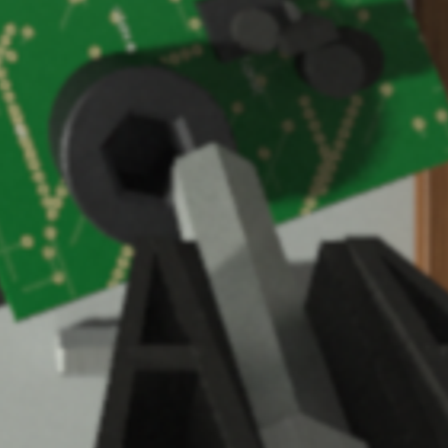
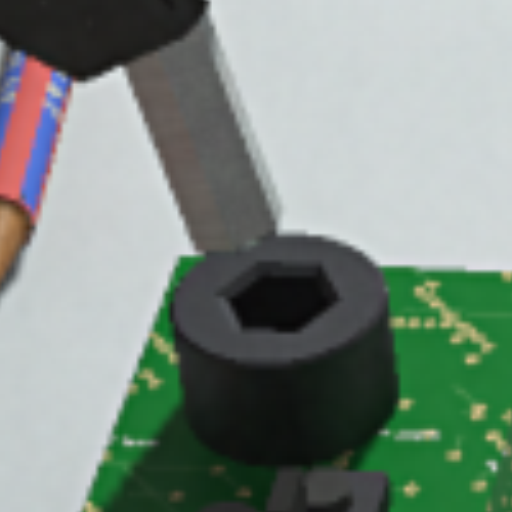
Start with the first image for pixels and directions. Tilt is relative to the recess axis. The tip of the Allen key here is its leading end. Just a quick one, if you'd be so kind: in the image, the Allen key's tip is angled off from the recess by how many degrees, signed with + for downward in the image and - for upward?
-20°
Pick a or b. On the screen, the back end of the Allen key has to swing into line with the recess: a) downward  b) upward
b
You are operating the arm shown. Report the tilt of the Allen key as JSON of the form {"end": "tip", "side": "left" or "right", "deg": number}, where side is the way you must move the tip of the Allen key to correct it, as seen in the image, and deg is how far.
{"end": "tip", "side": "left", "deg": 6}
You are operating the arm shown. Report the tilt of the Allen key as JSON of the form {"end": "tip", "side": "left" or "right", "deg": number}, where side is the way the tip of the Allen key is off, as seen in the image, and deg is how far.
{"end": "tip", "side": "right", "deg": 6}
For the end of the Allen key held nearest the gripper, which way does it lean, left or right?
left
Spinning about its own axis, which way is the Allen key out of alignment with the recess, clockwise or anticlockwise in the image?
It's out clockwise.
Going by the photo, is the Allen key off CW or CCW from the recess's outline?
It's off 20° CW.
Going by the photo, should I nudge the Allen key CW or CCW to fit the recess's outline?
Nudge it 20° CCW.
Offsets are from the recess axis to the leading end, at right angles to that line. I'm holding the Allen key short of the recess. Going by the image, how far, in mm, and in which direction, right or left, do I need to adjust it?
4 mm, left
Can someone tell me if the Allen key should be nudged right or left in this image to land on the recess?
It should be nudged left.
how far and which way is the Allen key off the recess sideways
4 mm right
